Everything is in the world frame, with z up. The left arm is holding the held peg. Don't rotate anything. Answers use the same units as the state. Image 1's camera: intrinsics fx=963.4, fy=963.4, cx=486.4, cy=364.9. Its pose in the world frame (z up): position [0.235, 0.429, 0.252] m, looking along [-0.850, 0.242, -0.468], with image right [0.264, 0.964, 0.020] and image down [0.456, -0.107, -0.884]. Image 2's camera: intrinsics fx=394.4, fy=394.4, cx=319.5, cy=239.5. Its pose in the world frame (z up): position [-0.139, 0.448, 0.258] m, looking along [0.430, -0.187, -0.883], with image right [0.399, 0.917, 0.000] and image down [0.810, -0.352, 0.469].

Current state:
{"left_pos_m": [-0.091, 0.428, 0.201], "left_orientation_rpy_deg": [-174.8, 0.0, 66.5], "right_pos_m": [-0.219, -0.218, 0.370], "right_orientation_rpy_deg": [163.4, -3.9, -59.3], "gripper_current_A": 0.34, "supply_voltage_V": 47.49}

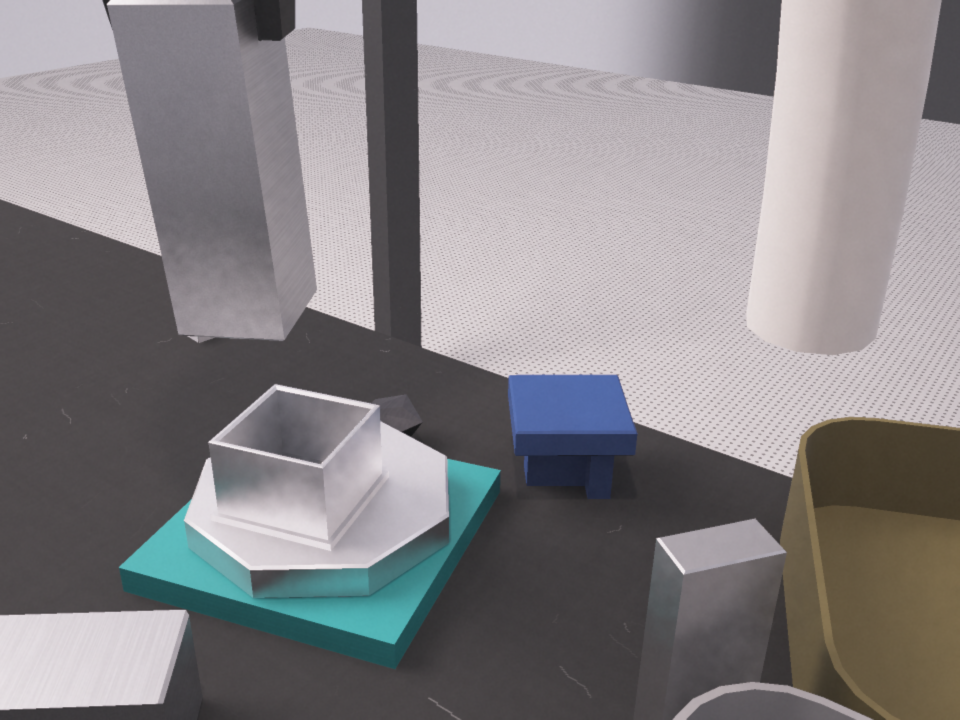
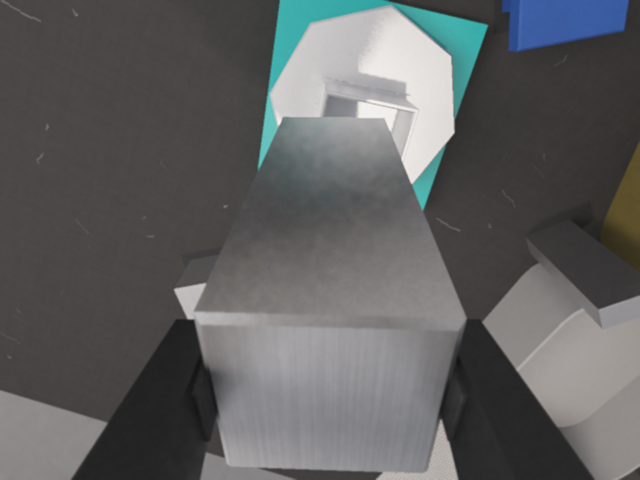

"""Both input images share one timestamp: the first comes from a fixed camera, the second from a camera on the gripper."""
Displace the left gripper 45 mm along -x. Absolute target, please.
[-0.136, 0.428, 0.201]
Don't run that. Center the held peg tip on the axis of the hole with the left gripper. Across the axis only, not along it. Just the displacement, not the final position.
[0.010, 0.012, 0.000]
